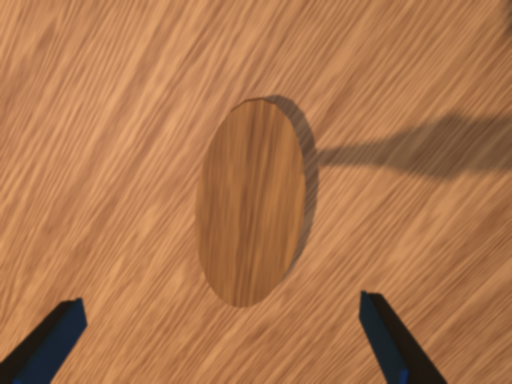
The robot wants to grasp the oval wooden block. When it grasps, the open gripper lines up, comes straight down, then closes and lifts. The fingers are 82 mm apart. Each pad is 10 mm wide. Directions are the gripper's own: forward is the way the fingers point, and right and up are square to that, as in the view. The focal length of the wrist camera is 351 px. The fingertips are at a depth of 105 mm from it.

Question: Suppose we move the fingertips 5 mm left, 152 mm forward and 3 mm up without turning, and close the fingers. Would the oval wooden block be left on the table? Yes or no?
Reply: Yes

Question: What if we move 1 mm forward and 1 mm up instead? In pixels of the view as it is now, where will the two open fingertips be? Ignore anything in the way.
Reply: [86, 307] and [358, 300]

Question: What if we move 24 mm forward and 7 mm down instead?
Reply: [118, 285] and [338, 279]

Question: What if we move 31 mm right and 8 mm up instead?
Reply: [187, 284] and [466, 277]

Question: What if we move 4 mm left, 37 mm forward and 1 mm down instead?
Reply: [117, 253] and [322, 249]

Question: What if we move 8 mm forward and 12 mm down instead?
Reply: [102, 325] and [348, 319]

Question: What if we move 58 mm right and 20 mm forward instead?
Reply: [274, 270] and [504, 265]

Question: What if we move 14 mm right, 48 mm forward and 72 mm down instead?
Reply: [182, 370] and [348, 366]
